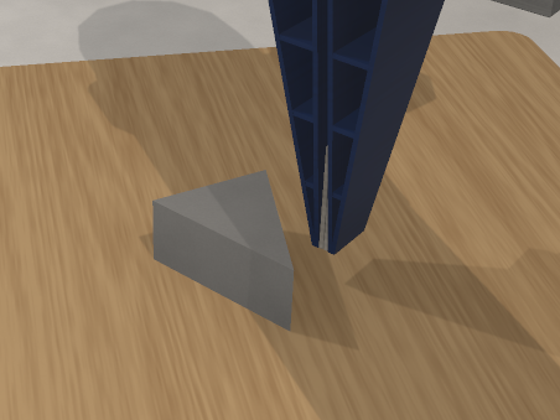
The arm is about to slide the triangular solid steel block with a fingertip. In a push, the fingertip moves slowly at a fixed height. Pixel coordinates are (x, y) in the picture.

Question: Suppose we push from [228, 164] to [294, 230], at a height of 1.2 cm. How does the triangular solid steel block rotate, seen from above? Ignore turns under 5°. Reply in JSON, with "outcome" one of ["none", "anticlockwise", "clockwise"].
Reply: {"outcome": "clockwise"}
